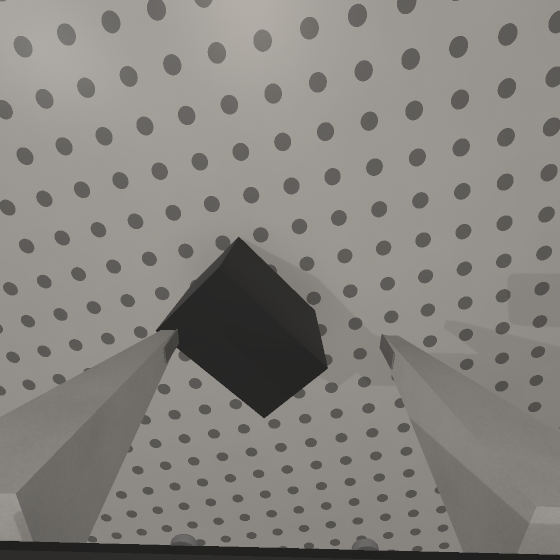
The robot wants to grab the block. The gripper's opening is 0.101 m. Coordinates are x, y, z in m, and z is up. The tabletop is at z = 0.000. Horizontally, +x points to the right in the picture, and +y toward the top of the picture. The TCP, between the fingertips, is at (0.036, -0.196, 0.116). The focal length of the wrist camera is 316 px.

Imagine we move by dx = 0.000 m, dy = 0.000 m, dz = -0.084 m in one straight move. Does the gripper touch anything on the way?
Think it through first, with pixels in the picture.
Path of the gripper's tip: (279, 338) to (280, 281)
Height above the table: 0.116 m to 0.032 m
After 0.031 m, a finger hits the block at (194, 315).
Answer: Yes.
